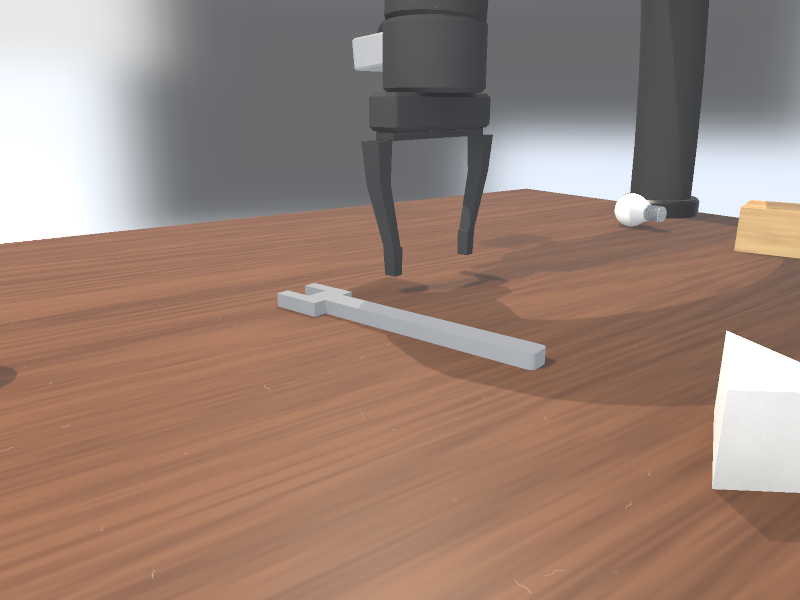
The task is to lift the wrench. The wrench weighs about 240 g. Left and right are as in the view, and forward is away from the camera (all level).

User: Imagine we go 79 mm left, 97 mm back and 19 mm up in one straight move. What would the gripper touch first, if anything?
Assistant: Nothing
